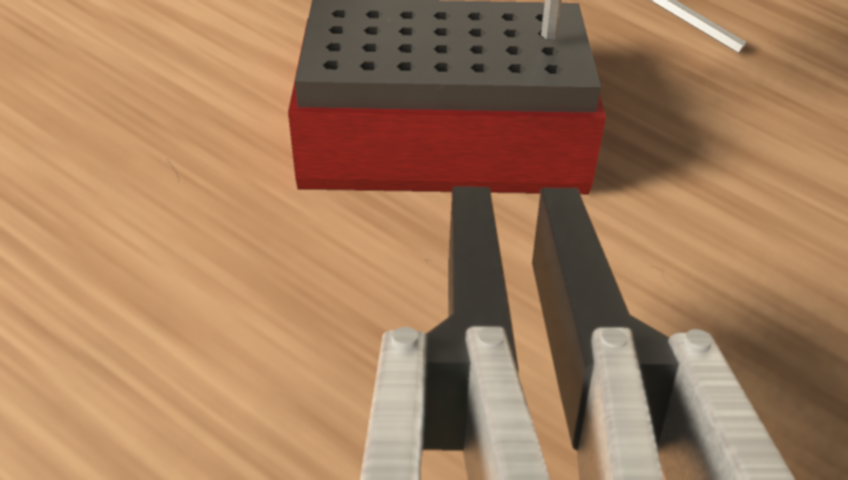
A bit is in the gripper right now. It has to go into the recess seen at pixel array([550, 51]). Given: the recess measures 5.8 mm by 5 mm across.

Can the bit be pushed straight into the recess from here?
Not yet. Tilt the bit's rear end 3° farther from the camera, pivoting on its leading end. Roll it 2° clockwise, as seen from its rear end. Shift the bit 0.8 mm right and 4.3 mm closer to the camera. Then push it straight in.
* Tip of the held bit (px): [549, 35]
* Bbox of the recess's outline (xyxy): [541, 46, 558, 55]
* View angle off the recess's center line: 59°
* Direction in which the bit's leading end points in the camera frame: [0.01, 0.68, 0.73]
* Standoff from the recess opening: 2.7 mm
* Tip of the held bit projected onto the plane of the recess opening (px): [548, 43]
